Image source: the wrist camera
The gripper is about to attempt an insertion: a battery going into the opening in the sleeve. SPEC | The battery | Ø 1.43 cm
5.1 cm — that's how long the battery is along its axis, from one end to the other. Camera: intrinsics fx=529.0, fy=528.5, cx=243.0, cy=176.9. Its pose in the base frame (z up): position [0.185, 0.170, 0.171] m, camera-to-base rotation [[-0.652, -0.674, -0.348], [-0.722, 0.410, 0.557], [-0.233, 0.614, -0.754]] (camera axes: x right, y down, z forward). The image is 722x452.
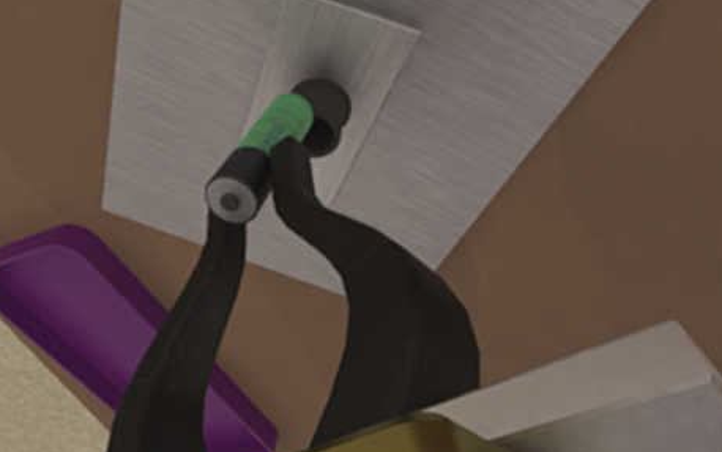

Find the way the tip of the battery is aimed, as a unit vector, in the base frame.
[-0.16, -0.04, -0.99]
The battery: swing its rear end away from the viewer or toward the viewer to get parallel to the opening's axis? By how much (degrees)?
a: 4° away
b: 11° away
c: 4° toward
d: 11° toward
a
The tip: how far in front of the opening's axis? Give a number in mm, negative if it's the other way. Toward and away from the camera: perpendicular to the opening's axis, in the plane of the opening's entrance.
7
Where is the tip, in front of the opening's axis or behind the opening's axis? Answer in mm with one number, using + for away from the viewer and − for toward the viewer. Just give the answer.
-7
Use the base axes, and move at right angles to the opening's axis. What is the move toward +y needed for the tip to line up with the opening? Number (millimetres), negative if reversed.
1
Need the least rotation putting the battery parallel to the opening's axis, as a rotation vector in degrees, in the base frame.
[2, -9, 0]
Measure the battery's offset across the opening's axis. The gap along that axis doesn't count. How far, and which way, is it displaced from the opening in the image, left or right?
8 mm left
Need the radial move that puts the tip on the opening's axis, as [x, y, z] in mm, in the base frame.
[-11.0, 0.7, 0.0]
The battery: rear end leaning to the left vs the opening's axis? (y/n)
Yes
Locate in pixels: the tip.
(291, 113)
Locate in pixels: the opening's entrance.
(311, 135)
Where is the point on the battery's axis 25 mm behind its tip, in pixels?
(265, 151)
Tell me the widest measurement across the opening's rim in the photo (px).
45
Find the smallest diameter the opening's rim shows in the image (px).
37
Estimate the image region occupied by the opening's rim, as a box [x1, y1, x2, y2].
[289, 115, 334, 153]
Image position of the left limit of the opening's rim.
(289, 129)
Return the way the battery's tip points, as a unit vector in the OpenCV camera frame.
[0.36, -0.51, 0.78]
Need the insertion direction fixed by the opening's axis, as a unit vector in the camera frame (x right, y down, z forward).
[0.23, -0.61, 0.75]
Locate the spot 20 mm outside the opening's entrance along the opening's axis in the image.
(302, 172)
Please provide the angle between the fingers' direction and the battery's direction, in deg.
23
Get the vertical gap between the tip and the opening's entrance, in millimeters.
2
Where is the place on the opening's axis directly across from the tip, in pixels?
(310, 139)
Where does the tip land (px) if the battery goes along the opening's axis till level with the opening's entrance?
(292, 109)
